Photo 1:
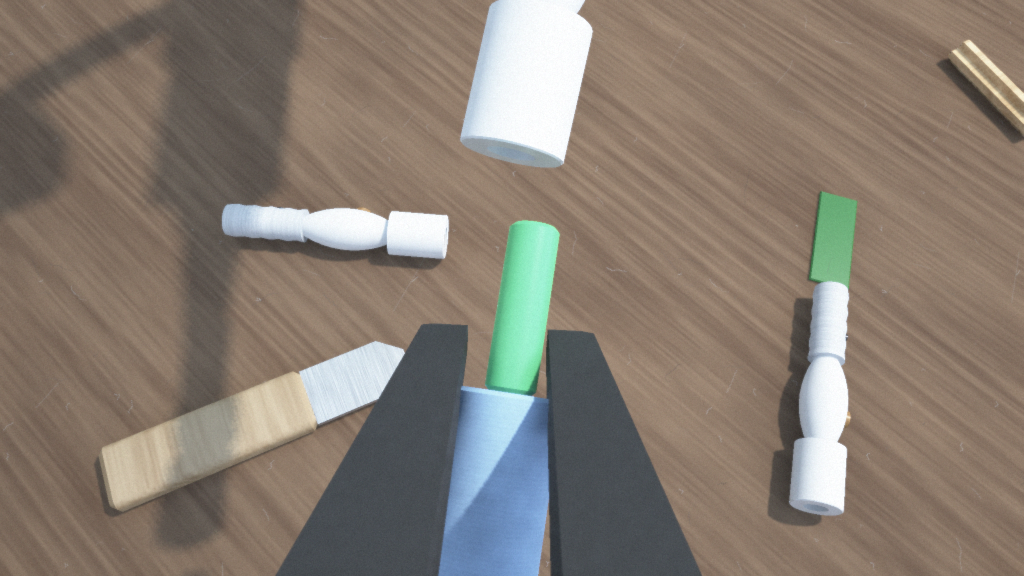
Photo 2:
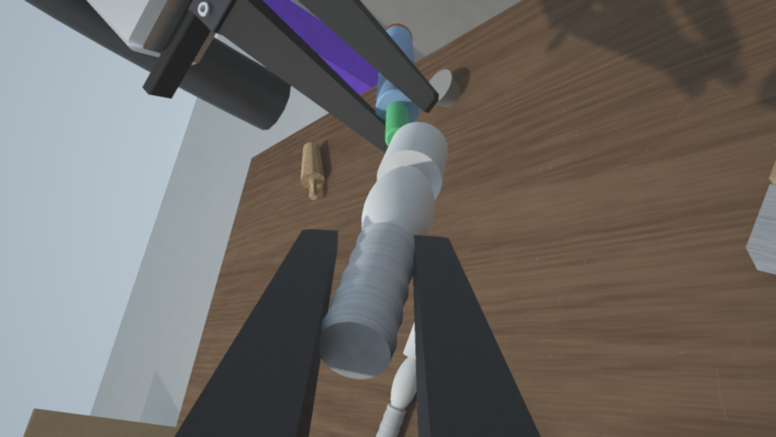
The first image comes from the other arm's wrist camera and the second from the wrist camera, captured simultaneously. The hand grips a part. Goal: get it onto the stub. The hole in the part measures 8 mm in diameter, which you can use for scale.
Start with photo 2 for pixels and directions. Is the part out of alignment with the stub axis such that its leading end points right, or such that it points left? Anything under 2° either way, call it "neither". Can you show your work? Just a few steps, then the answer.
Leading end at (419, 149)
50 mm back along its center line: (390, 237)
If it were straight, that would be at (427, 246)
The difference has a component of 36.5 px left
At about 4.71 px/mm, that's 36.5 / 4.71 = 7.7 mm
Its rear end leans asin(7.7 / 50) = 9° that way, so its leading end points right
So: right
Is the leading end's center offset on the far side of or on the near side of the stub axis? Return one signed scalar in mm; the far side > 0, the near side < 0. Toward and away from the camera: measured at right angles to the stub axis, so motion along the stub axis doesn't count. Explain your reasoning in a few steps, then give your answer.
Photo 2: leading end at (419, 149), stub at (397, 139)
Photo 1: leading end at (511, 153), stub at (535, 226)
Let g be the gap along the axis, d the offset away from photo 2's camera, and s the offset to the right in photo 2
s ≈ 6.4 mm
In photo 2 it looks 2.8 mm out along the axis: 0.39 g + 0.92 d - 0.04 s = 2.8
In photo 1 it looks 10.9 mm out along the axis: 0.97 g - 0.15 d - 0.18 s = 10.9
Solving: g = 12.1 mm, d = -1.8 mm
So: -1.8
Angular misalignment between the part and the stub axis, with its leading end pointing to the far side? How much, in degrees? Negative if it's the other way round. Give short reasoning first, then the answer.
Leading end at (419, 149)
50 mm back along its center line: (390, 237)
If it were straight, that would be at (427, 246)
The difference has a component of 8.3 px to the near side
At about 3.92 px/mm, that's 8.3 / 3.92 = 2.1 mm
Its rear end leans asin(2.1 / 50) = 2° that way, so its leading end points to the far side
So: 2
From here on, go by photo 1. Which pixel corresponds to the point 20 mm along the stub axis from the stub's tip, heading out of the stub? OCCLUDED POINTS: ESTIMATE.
(554, 102)
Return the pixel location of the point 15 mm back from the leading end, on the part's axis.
(531, 61)
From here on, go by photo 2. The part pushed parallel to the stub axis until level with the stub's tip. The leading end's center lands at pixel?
(417, 133)
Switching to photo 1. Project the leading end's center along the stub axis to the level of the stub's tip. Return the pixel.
(499, 226)
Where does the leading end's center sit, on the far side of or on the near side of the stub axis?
far side
